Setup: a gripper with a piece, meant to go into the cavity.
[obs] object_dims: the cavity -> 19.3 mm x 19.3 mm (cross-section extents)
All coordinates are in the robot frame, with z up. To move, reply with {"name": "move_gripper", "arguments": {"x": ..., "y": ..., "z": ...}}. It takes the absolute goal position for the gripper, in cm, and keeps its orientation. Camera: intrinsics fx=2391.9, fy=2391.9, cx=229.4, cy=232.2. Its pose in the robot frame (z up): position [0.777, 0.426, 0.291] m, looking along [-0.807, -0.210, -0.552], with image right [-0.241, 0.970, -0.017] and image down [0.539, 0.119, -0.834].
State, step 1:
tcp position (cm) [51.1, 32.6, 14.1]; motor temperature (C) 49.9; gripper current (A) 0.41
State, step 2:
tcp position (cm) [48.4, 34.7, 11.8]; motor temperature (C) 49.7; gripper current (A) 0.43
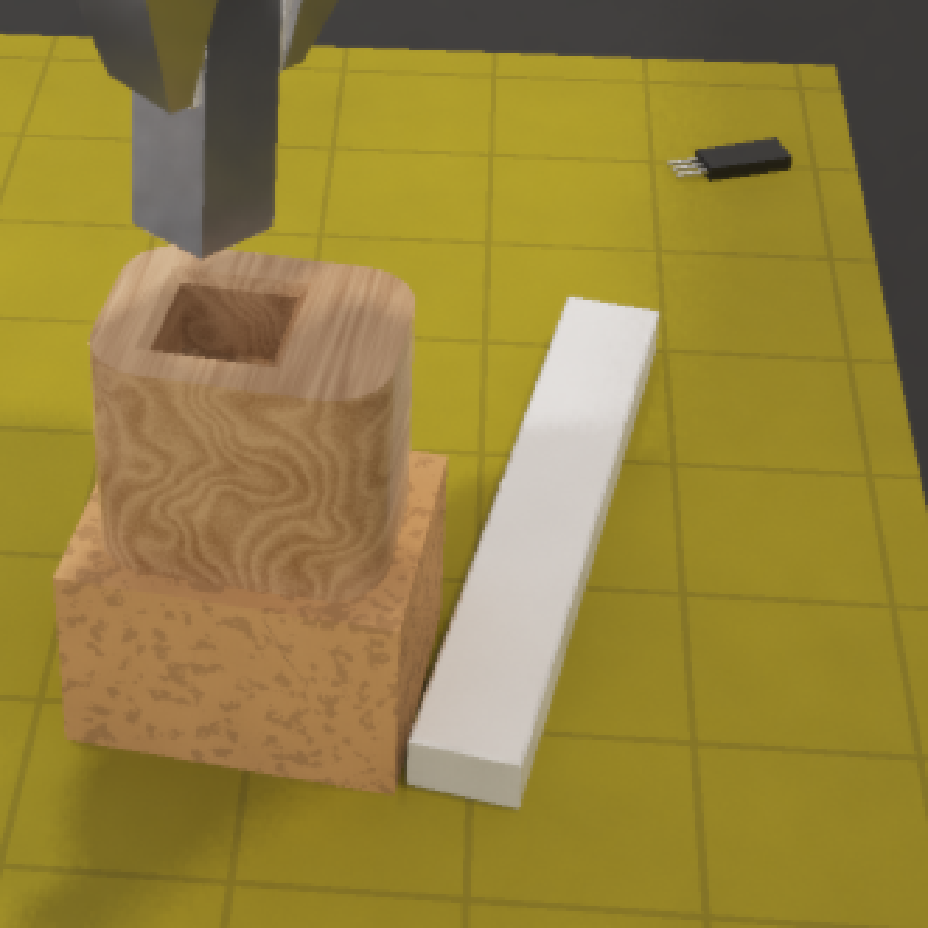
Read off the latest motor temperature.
49.7 C
